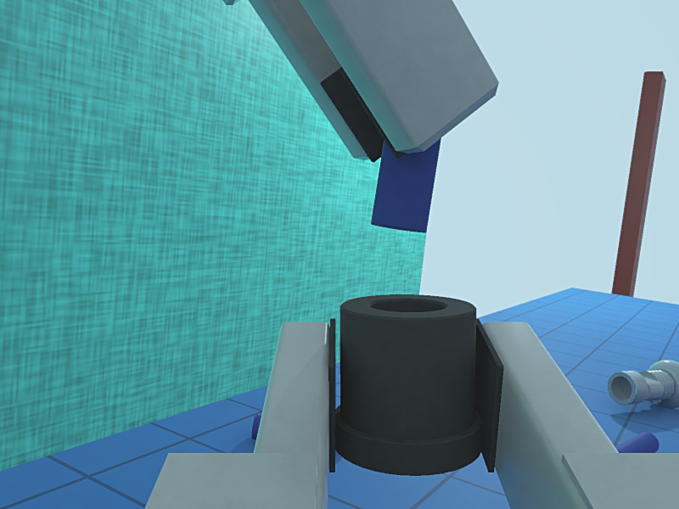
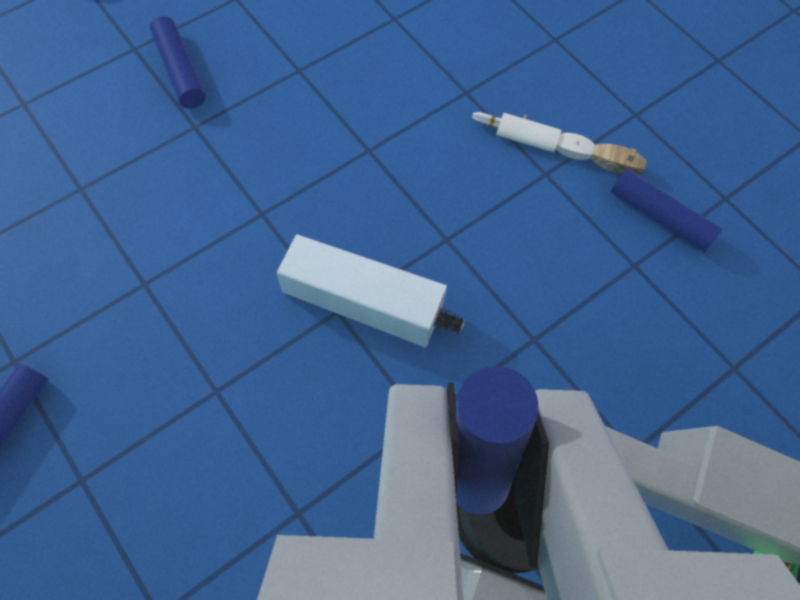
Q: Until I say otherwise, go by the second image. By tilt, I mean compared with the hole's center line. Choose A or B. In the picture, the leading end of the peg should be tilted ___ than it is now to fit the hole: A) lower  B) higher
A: B
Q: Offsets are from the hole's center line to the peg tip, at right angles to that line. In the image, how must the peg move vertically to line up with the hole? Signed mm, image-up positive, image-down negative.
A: -4 mm
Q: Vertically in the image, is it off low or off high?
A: High
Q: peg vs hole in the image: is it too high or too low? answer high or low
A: high
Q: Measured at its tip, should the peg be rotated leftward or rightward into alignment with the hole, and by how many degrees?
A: Leftward, 2°
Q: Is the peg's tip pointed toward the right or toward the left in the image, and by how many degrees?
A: Toward the right, 2°
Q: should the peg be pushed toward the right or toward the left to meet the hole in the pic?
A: toward the right
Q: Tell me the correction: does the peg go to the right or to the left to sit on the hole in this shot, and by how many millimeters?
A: To the right, 12 millimeters
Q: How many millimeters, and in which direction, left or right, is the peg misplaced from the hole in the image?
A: 12 mm, left
